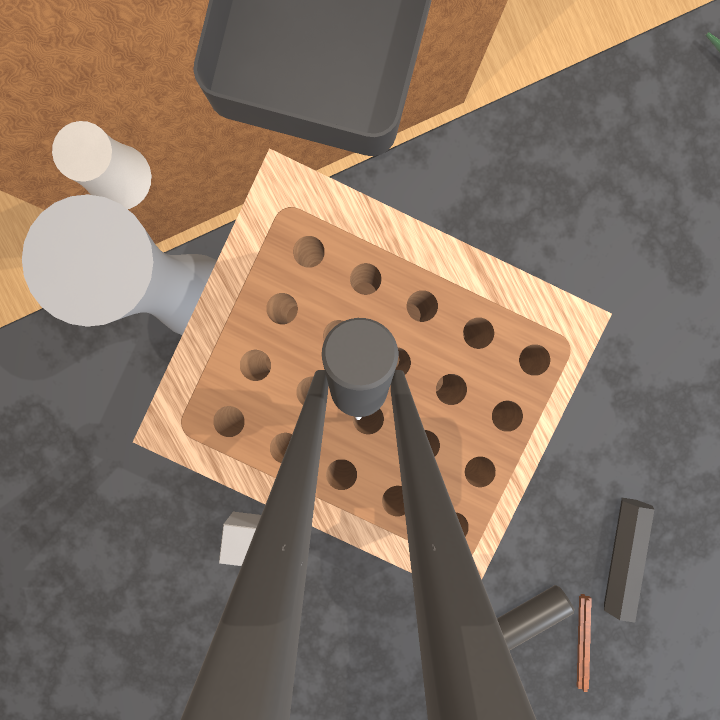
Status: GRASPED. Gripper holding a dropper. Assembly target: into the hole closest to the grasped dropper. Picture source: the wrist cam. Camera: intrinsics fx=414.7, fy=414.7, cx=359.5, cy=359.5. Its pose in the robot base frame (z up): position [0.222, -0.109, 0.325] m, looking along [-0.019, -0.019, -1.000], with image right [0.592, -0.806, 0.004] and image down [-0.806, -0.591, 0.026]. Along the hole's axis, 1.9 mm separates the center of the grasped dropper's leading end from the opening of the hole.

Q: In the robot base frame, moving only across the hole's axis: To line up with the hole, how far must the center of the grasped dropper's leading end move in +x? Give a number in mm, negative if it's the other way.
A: 2.0

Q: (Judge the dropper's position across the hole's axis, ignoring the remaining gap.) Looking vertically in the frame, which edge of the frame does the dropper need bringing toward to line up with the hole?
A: The bottom edge

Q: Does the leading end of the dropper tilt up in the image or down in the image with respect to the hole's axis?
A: Down

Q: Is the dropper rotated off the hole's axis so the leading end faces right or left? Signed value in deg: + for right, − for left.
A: -0.3

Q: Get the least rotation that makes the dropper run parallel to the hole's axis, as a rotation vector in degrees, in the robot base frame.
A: [11, -16, 0]

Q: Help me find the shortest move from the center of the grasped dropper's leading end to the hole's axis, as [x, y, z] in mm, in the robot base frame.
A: [2.0, -4.3, 0.0]

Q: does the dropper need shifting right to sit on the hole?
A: yes

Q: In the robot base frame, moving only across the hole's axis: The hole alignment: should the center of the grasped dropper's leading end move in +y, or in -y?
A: -y

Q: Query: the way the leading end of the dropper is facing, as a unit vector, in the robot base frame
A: [-0.27, -0.19, -0.94]
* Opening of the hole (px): [368, 418]
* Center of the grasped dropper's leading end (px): [358, 417]
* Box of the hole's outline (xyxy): [352, 403, 383, 434]
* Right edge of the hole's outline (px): [383, 418]
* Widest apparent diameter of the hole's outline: 31 px
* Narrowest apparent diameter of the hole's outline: 31 px
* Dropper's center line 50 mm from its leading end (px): [358, 391]
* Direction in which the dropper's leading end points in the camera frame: [-0.01, 0.31, 0.95]
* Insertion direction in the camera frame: [0.00, -0.03, 1.00]
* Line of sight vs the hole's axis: 9.7°
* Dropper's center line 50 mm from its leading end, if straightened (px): [358, 442]
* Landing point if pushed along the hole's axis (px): [358, 416]
